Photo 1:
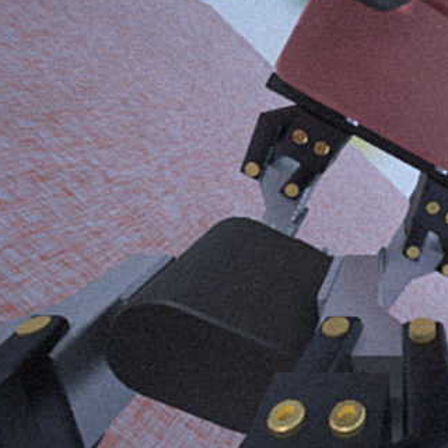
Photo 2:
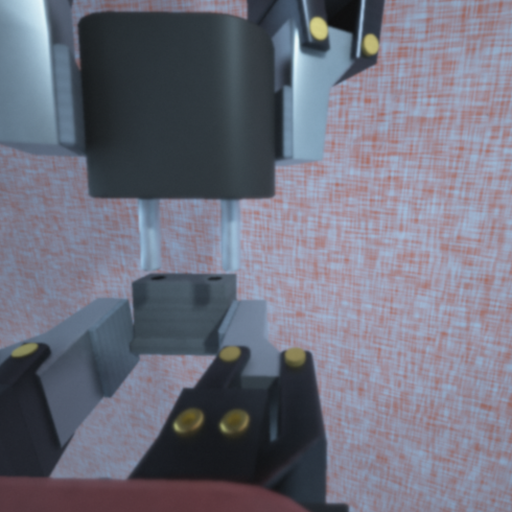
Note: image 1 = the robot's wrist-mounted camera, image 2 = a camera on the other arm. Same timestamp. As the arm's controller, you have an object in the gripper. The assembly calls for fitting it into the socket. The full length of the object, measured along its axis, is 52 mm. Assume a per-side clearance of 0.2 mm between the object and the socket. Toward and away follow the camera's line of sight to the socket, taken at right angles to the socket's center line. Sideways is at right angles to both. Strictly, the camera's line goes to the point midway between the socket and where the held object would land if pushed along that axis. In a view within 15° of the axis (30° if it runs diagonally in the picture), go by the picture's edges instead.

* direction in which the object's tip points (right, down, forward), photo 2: [-0.01, 0.99, 0.10]
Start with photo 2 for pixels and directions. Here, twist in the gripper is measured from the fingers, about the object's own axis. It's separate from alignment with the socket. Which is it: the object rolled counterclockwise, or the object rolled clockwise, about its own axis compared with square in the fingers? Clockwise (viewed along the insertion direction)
clockwise
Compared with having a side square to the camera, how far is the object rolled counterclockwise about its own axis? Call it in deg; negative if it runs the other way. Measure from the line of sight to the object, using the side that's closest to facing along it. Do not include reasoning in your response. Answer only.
-22
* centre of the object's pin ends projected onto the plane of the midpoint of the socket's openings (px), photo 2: (193, 313)
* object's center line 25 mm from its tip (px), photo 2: (188, 163)
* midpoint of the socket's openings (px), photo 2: (186, 278)
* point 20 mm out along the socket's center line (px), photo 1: (289, 345)
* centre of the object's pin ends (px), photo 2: (191, 269)
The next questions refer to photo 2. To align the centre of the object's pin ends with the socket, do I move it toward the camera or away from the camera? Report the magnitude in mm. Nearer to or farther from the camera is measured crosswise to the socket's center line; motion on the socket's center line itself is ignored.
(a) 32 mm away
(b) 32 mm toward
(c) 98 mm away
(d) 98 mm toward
a
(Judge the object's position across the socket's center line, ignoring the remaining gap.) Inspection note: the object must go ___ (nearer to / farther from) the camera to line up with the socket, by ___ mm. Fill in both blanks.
Farther from, 32 mm
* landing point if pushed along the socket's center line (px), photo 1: (306, 223)
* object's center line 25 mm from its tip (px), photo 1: (263, 288)
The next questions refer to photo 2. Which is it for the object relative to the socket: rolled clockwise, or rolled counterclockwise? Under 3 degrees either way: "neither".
neither
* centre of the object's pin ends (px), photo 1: (295, 239)
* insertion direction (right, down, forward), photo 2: [-0.01, 1.00, 0.10]
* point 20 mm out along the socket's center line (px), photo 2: (184, 219)
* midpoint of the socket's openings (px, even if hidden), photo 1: (308, 304)
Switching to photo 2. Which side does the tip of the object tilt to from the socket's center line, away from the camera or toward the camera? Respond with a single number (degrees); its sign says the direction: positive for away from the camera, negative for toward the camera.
0
